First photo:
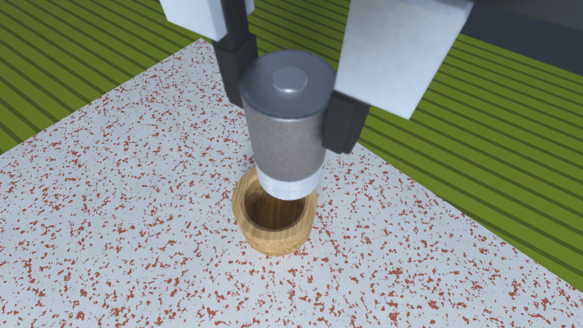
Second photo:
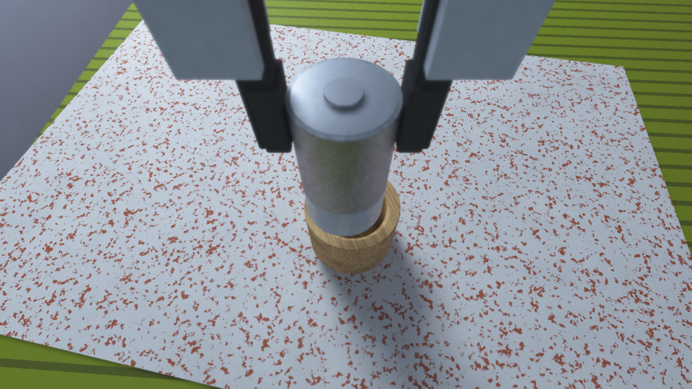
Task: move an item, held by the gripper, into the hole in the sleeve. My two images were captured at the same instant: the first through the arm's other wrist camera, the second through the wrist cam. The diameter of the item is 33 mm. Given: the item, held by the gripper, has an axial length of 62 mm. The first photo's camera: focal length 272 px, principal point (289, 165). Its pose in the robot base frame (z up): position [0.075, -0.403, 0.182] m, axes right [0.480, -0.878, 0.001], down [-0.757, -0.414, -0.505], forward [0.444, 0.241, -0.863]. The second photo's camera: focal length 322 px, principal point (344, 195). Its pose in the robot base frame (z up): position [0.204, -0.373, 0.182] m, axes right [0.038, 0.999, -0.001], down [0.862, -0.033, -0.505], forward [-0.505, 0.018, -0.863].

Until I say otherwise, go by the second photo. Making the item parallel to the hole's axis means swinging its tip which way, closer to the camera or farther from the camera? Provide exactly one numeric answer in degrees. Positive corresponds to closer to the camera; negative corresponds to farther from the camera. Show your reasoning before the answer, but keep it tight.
If it were straight, the item would be seen about 29° from end-on
It's seen about 29° from end-on
Its back end leans 29 - 29 = 0°
Final answer: 0
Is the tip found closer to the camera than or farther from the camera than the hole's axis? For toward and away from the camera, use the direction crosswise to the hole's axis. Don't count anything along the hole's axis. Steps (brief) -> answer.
The second photo: tip at (344, 202), hole at (352, 204)
The first photo: tip at (289, 171), hole at (274, 198)
Let g be the gap along the axis, d the offset away from the second photo's camera, and s the offset to the right in the second photo
s ≈ -3.7 mm
In the second photo it looks 1.0 mm out along the axis: 0.48 g + 0.88 d + 0.02 s = 1.0
In the first photo it looks 12.9 mm out along the axis: 0.4 g - 0.7 d + 0.59 s = 12.9
Solving: g = 20.4 mm, d = -9.9 mm
Final answer: Closer
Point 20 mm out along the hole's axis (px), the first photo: (272, 182)
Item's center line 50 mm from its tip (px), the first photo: (289, 104)
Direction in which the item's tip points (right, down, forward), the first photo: [0.00, 0.50, 0.86]
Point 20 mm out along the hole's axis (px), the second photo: (353, 183)
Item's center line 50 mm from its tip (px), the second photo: (344, 122)
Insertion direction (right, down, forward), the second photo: [0.00, 0.51, 0.86]
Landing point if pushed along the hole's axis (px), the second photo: (344, 222)
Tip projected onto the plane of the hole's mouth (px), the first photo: (289, 188)
